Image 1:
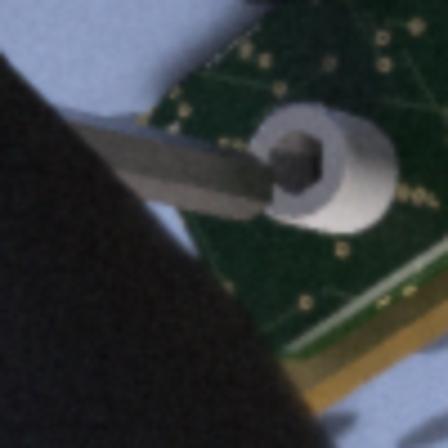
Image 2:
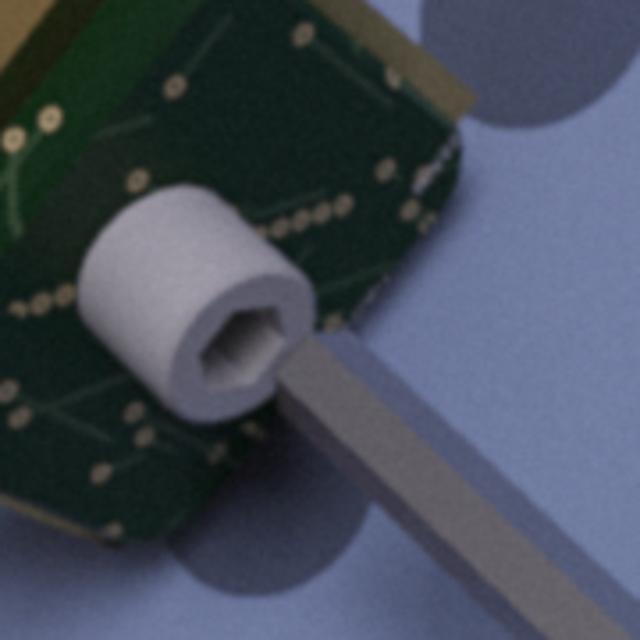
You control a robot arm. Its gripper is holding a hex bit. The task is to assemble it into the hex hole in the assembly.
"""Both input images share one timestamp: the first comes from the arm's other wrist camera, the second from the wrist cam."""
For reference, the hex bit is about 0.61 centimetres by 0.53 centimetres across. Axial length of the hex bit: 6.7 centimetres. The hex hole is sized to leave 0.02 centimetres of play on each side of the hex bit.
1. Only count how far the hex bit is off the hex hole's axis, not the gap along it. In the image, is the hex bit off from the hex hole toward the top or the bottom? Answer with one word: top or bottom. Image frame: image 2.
top

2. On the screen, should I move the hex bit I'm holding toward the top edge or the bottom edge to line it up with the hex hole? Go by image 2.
bottom

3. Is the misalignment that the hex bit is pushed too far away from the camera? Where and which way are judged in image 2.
No

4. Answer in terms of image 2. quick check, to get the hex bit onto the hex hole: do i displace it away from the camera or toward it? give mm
away from the camera, 2.5 mm
